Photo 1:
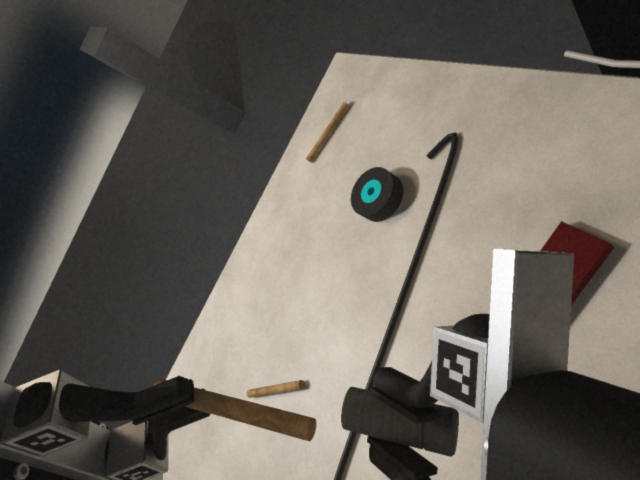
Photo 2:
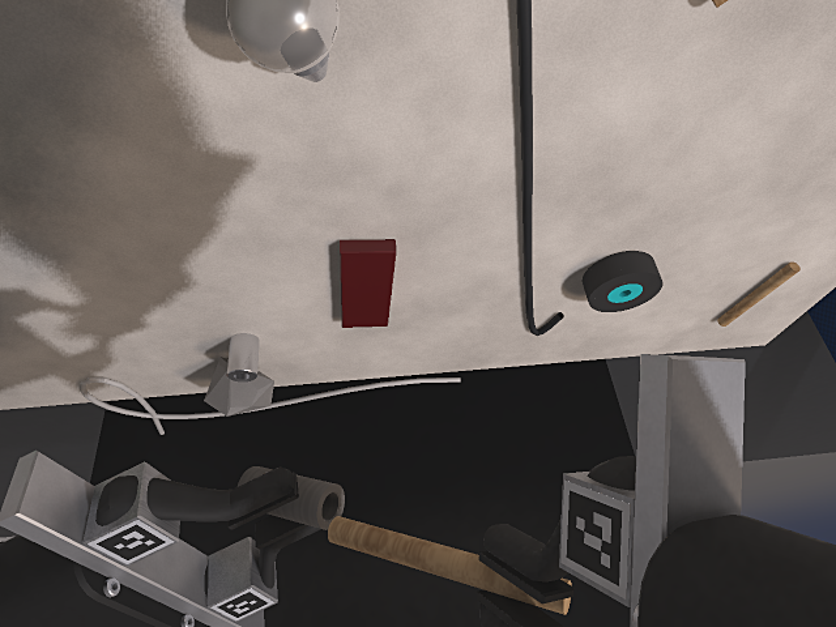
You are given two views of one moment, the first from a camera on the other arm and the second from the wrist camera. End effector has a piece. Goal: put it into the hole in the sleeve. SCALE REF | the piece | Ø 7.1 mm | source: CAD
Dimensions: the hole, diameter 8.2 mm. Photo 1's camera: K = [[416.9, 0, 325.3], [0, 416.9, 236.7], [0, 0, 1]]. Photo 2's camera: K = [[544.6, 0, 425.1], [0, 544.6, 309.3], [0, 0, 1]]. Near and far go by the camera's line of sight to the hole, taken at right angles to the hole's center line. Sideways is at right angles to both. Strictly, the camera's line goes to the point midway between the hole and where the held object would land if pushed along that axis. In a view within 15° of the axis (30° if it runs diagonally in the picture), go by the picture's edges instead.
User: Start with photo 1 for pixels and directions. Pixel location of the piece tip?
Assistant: (311, 429)

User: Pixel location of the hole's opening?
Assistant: (348, 407)

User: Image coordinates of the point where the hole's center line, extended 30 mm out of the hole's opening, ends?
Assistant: (270, 389)

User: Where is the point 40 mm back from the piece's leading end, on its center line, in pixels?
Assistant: (211, 402)

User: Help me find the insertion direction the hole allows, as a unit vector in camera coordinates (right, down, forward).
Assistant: [0.91, 0.05, -0.40]

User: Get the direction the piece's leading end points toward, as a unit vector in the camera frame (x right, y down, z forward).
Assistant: [0.92, 0.06, -0.40]

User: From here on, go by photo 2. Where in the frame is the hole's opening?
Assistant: (331, 506)

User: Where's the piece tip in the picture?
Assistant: (335, 529)

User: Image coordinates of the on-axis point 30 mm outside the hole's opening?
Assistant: (416, 528)

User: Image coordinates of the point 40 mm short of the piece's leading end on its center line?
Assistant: (465, 567)

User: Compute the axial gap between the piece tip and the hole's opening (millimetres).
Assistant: 9 mm

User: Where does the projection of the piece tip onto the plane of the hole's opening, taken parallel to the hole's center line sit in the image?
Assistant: (309, 522)

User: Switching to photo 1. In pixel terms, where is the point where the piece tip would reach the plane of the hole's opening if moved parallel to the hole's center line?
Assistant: (338, 436)

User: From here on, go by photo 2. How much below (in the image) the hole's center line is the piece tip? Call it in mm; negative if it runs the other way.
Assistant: 6

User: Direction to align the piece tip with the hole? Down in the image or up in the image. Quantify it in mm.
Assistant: up, 6 mm

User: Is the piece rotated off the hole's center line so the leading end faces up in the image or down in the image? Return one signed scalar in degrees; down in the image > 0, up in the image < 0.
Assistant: -0.6

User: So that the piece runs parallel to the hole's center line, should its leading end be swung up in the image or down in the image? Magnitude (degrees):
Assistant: down, 0.6°

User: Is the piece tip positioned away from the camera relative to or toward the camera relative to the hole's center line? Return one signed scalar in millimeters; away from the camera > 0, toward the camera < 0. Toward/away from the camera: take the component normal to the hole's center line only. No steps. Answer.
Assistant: -8

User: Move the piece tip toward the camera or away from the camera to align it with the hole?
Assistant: away

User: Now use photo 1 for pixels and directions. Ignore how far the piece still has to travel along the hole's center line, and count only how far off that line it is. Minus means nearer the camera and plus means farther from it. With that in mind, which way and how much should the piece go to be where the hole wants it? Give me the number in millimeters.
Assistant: +4 mm

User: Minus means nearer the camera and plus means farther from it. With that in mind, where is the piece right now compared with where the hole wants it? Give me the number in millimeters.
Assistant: -4 mm
